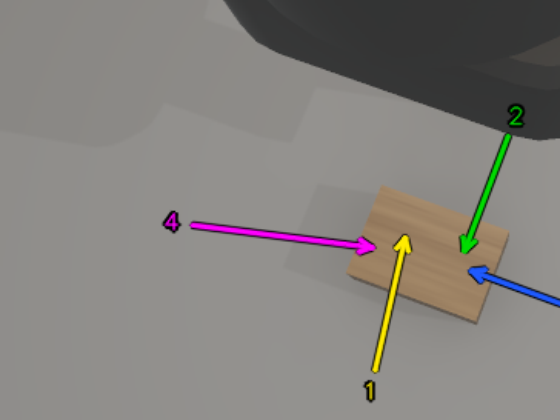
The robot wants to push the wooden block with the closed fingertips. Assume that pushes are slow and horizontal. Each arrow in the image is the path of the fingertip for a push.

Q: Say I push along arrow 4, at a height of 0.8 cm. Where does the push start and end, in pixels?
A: From (192, 225) to (371, 247)

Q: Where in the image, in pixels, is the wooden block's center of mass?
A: (429, 255)

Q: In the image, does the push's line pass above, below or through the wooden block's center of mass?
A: Through it

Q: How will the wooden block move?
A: It slides along with almost no turn.
